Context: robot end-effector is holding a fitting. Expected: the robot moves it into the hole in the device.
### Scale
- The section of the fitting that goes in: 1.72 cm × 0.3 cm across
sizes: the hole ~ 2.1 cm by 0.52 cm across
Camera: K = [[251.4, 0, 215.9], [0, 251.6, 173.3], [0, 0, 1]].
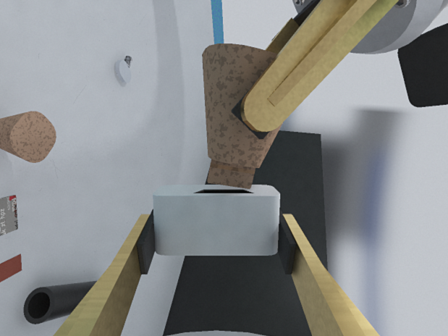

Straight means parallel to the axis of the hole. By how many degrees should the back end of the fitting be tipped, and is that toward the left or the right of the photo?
11°, toward the left.

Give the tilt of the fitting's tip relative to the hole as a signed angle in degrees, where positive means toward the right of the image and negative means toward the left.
-11°

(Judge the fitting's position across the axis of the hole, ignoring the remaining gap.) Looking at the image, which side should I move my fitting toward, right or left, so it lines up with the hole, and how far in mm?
Left, 1.7 mm
